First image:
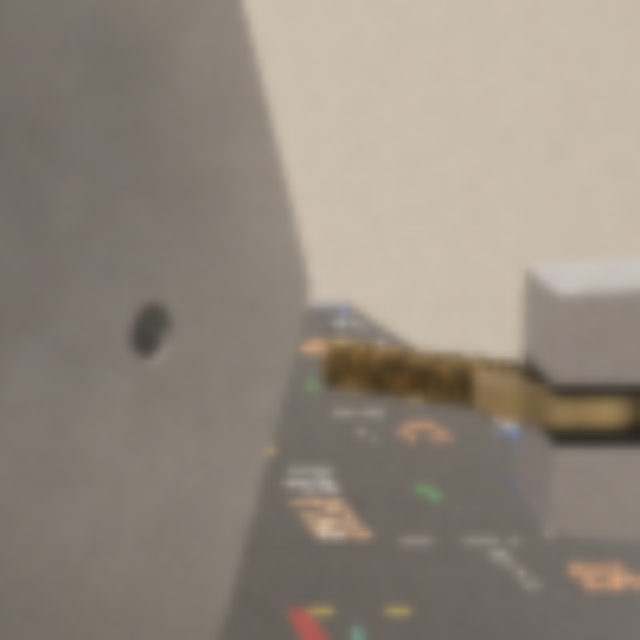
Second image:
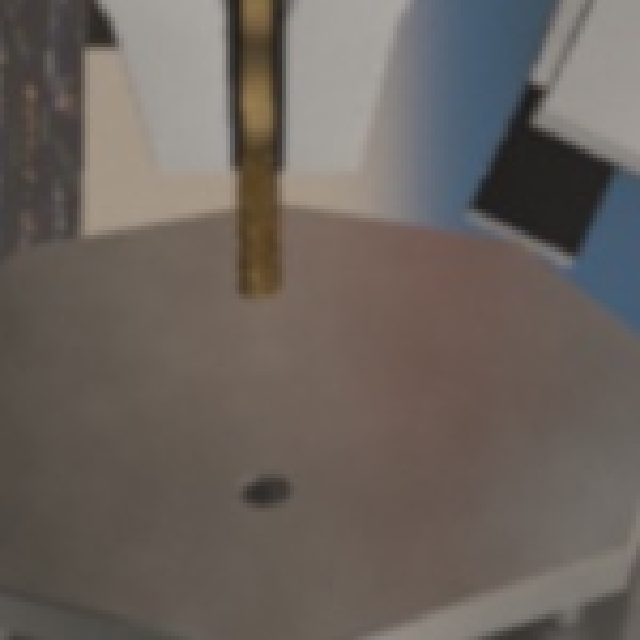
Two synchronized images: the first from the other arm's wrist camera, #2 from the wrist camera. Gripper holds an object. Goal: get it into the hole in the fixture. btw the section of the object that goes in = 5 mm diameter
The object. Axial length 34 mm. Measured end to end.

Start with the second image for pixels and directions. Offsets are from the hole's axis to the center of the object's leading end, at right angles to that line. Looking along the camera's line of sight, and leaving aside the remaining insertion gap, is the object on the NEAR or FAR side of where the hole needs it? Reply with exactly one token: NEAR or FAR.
FAR
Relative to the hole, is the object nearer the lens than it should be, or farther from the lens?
Farther
